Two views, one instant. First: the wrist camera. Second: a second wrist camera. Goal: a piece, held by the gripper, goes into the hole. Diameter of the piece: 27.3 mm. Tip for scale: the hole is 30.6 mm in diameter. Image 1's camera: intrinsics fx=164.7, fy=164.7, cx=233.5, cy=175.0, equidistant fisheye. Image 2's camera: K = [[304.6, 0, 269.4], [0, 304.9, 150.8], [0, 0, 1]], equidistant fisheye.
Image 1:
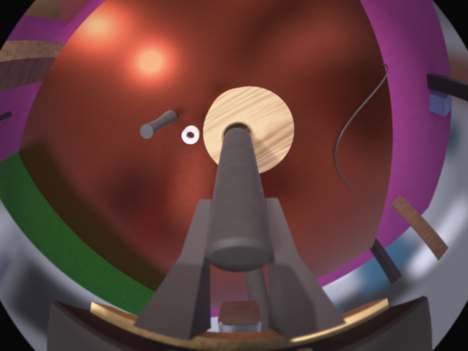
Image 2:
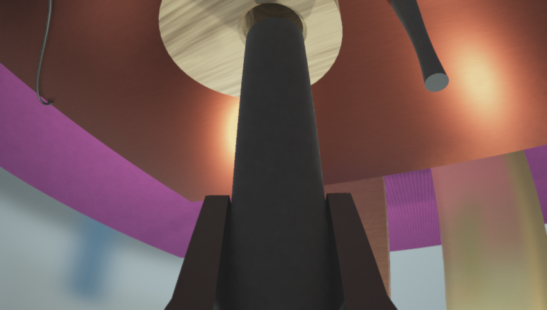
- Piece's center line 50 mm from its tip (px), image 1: (237, 167)
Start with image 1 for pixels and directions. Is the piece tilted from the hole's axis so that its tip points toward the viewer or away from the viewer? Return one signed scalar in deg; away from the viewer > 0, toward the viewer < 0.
-3
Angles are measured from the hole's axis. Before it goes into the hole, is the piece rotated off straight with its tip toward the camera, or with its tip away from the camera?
It's rotated with its tip toward the camera.
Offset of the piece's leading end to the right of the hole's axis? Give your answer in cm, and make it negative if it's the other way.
-0.19
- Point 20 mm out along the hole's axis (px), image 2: (268, 56)
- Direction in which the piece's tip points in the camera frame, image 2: [0.00, -0.80, 0.60]
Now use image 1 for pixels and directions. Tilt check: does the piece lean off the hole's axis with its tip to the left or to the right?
Right
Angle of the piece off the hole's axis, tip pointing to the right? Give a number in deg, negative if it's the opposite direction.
6
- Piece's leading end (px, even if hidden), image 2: (274, 40)
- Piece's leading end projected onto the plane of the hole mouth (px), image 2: (276, 31)
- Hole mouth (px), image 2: (272, 31)
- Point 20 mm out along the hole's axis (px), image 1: (240, 144)
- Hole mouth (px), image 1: (238, 138)
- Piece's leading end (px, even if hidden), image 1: (237, 140)
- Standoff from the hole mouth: 0.75 cm
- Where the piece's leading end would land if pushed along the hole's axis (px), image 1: (236, 138)
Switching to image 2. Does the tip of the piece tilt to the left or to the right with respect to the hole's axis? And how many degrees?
Left, 5°
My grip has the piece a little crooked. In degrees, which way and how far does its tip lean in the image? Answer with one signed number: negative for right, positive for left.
5°
